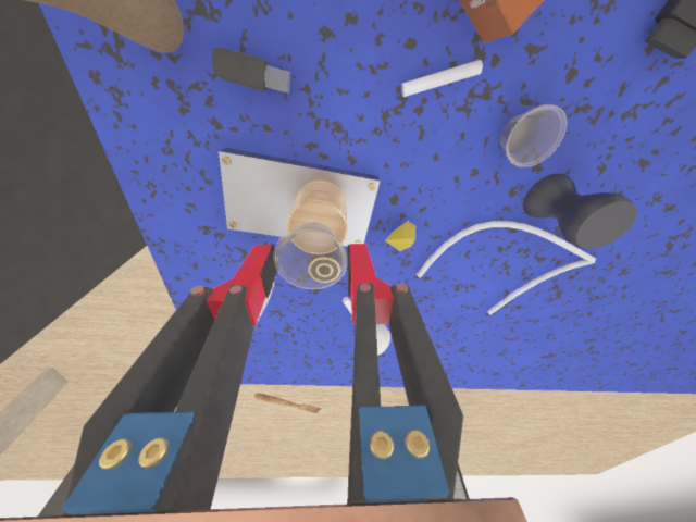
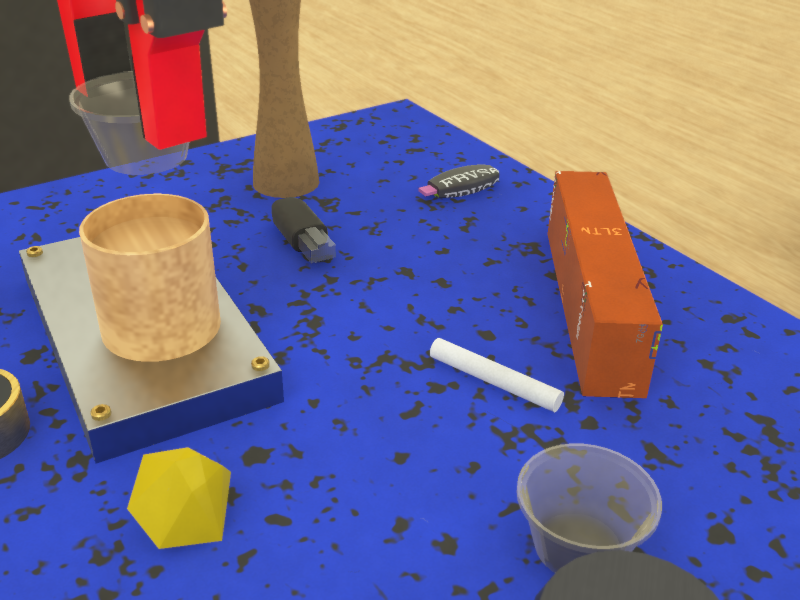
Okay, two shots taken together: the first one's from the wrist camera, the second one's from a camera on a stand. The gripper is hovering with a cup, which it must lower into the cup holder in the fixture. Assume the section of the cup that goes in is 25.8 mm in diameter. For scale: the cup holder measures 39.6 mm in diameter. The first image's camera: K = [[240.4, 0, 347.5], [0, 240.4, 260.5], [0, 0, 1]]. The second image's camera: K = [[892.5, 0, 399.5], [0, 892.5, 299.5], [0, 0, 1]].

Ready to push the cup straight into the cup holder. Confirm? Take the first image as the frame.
Yes. It's lined up and straight, so guide it straight in.
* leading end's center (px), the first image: (314,240)
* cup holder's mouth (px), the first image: (317,229)
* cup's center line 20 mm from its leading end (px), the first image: (311,259)
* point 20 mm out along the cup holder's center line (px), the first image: (315,244)
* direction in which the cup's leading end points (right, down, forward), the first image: [-0.03, -0.58, 0.81]
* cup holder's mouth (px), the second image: (144,221)
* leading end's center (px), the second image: (146,157)
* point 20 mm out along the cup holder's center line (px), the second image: (135,167)
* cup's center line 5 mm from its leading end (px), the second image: (144,143)
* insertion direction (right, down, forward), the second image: [-0.02, 0.83, 0.56]
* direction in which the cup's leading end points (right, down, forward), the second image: [-0.01, 0.83, 0.56]
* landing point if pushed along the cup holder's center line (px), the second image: (156,218)
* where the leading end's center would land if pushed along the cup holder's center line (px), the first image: (317,224)
